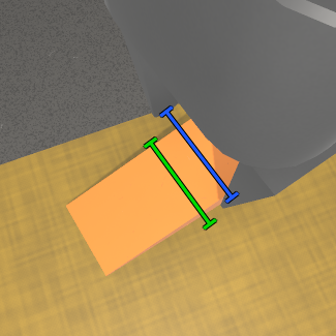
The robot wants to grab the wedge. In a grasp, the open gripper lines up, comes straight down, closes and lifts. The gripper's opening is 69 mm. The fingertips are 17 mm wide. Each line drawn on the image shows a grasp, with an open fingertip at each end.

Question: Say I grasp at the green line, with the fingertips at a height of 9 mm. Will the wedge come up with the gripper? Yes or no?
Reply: Yes
